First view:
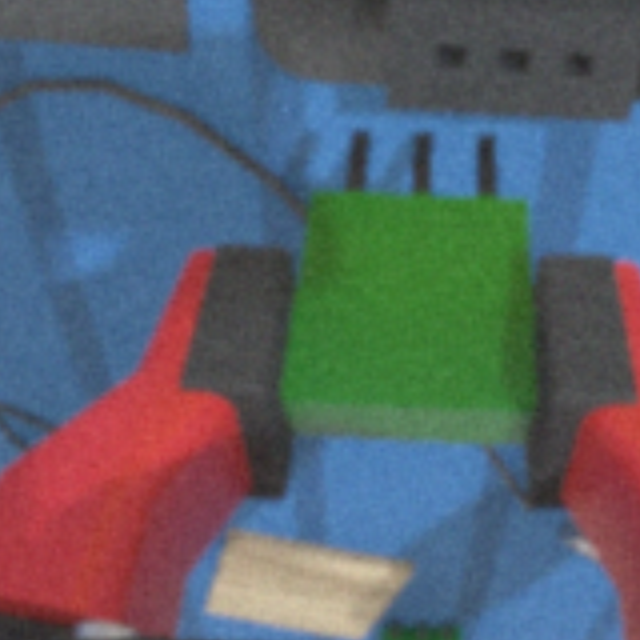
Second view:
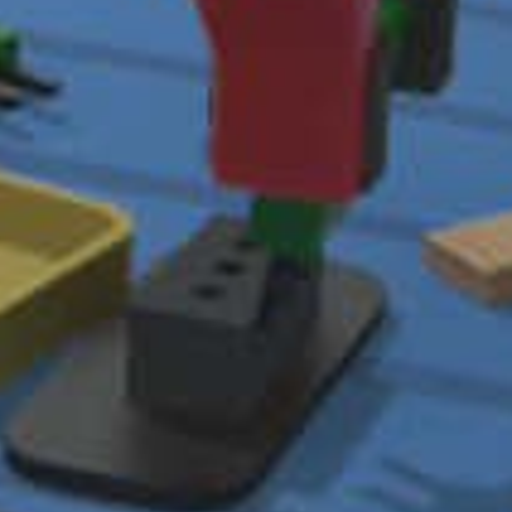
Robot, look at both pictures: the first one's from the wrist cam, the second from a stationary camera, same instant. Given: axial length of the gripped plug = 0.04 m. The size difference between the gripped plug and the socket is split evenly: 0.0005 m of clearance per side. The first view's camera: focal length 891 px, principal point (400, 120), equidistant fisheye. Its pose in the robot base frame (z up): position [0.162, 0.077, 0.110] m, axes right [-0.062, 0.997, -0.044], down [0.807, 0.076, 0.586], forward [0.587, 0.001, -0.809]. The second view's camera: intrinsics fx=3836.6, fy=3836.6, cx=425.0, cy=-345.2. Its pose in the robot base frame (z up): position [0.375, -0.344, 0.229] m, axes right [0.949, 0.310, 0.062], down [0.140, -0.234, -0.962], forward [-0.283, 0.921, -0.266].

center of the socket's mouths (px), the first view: (515, 64)
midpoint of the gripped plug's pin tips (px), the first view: (424, 138)
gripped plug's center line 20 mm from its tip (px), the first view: (416, 267)
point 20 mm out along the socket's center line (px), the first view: (527, 165)
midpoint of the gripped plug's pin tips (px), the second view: (282, 300)
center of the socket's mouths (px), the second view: (229, 267)
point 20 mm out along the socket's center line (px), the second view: (237, 124)
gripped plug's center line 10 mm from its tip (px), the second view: (299, 231)
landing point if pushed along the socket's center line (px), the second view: (282, 314)
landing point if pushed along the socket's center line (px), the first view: (424, 129)
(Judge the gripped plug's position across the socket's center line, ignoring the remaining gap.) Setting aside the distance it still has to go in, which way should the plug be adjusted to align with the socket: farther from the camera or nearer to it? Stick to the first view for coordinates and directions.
Nearer
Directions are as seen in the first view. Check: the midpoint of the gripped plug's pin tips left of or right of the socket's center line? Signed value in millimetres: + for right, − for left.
-11.8
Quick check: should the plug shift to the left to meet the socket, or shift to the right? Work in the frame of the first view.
It should shift to the right.
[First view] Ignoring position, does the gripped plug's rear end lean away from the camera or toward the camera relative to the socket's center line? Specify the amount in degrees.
10° away
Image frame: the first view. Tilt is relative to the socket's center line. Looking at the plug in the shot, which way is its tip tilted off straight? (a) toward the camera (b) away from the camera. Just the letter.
a
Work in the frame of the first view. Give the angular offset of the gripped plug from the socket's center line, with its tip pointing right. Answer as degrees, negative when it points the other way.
+2
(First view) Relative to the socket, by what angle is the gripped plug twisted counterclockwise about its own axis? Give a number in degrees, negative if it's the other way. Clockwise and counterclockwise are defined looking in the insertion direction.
+2
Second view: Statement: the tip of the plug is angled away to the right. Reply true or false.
false
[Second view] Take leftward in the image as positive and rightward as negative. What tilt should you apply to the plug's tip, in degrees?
-9°
